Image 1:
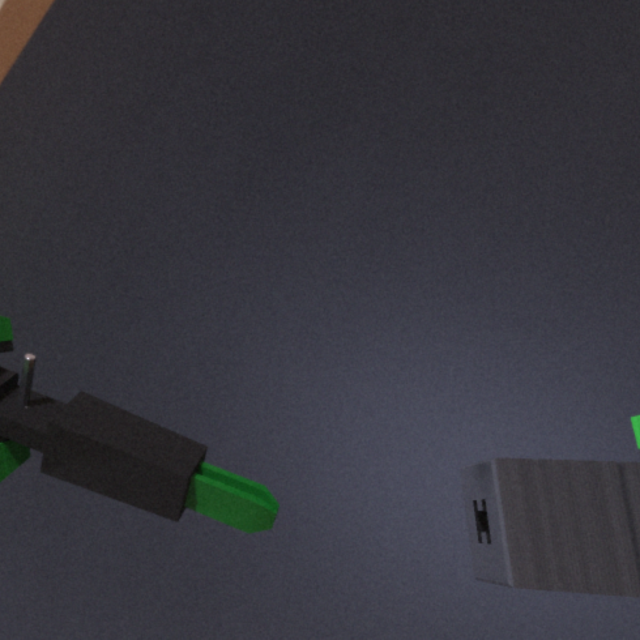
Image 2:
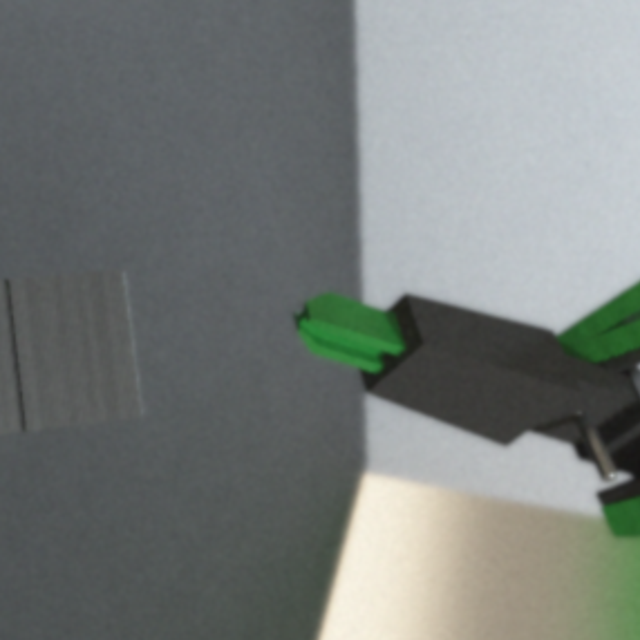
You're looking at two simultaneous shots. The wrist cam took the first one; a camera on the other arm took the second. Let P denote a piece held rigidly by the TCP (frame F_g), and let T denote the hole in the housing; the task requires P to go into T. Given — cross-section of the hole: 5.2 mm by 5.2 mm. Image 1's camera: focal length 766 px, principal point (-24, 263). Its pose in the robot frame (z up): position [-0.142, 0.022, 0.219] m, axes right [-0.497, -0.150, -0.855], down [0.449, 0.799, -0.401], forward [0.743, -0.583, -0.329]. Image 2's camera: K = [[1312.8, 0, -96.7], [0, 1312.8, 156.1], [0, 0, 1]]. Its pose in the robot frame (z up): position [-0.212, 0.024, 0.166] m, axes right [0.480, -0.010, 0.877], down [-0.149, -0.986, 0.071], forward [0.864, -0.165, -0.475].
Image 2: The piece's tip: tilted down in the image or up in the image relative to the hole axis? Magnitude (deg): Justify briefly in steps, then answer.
Tip at (301, 316)
30 mm back along its center line: (514, 384)
If it were straight, that would be at (526, 292)
The difference has a component of 90.3 px down in the image
At about 8.78 px/mm, that's 90.3 / 8.78 = 10.3 mm
Its rear end leans asin(10.3 / 30) = 20° that way, so its tip points up in the image
So: Up, 20°
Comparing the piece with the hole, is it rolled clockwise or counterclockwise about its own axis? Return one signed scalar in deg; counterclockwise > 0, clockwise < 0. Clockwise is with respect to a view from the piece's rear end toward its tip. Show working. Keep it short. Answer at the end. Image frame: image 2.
Across its tip, its midline runs from (294, 322) to (308, 309)
Matched to the hole, that would run from (294, 316) to (308, 315)
So it's rolled about 34° clockwise
So: -34
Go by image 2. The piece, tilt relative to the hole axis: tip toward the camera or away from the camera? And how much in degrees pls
Toward, 5°
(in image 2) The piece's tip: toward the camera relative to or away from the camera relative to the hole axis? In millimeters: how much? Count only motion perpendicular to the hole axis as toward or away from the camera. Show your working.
Image 2: tip at (301, 316), hole at (105, 344)
Image 1: tip at (275, 516), hole at (481, 521)
Let g be the gap along the axis, d the offset away from image 2's camera, and s the offset downward in image 2
s ≈ -0.8 mm
In image 2 it looks 21.5 mm out along the axis: 0.91 g - 0.41 d = 21.5
In image 1 it looks 23.6 mm out along the axis: 0.97 g + 0.25 d = 23.6
Solving: g = 24.1 mm, d = 1.0 mm
So: Away, 1.0 mm
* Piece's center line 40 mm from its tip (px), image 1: (17, 412)
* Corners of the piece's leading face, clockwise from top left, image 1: (279, 504), (275, 519), (271, 529), (276, 514)
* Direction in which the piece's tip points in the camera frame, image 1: [0.85, 0.27, -0.45]
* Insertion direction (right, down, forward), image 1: [0.95, -0.04, -0.30]
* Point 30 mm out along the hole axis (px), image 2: (354, 318)
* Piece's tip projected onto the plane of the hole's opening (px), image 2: (99, 337)
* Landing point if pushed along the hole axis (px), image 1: (480, 528)
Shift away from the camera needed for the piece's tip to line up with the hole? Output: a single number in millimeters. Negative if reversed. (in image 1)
-1.0
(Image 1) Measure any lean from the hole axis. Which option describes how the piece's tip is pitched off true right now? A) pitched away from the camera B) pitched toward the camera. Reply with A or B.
B
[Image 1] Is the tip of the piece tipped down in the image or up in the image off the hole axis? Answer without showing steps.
Down
